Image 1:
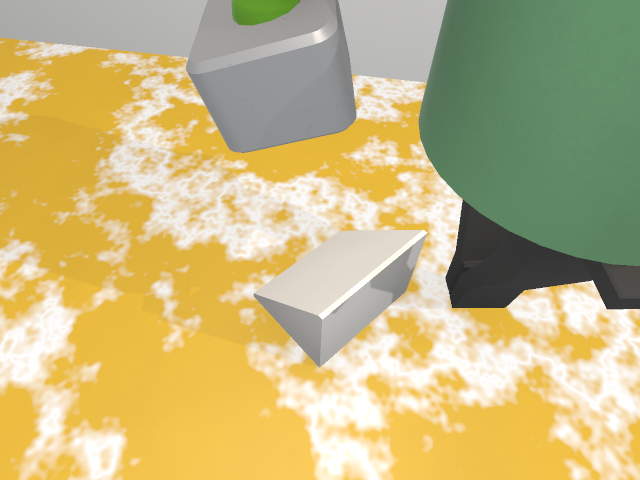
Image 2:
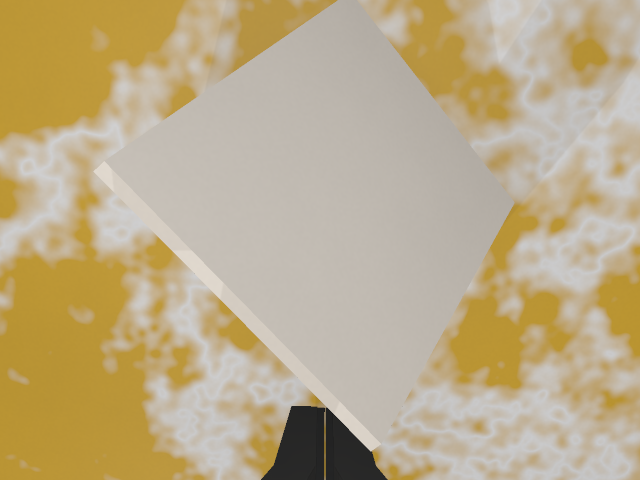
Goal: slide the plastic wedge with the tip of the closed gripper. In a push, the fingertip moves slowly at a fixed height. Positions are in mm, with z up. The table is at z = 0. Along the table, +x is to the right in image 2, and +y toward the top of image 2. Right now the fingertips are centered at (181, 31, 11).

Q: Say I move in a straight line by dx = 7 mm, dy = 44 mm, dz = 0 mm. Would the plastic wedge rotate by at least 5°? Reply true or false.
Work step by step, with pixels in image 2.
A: The push goes from (324, 450) to (358, 272).
In image 2, it goes mostly up.
The center of mass is at (329, 206). Projected to the push's height, it's at (329, 201).
The push's line passes right of the center of mass.
Pushing up, right of the center of mass, turns it counterclockwise.
Answer: true
